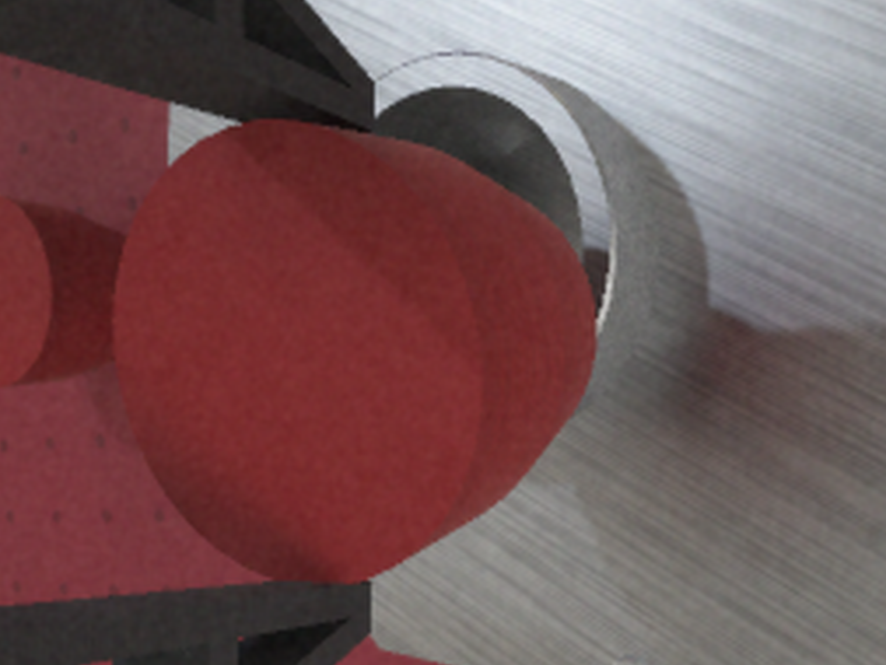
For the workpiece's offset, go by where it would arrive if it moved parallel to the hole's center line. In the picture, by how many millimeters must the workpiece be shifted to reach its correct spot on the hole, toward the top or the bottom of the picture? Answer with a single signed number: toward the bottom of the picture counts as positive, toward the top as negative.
-6.7 mm
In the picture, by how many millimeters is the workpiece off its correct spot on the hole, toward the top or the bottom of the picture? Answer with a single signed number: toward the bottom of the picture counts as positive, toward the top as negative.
+6.7 mm
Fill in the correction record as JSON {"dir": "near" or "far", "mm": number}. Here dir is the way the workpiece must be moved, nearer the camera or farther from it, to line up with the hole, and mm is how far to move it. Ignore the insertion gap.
{"dir": "far", "mm": 9.7}
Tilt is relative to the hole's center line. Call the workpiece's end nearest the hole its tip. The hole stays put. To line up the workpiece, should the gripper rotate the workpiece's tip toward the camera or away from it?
Rotate the tip 2.1° toward the camera.
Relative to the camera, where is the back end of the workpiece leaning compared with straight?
Toward the camera
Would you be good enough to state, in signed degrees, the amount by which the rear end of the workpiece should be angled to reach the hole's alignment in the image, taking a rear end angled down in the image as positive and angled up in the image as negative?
-5.8°
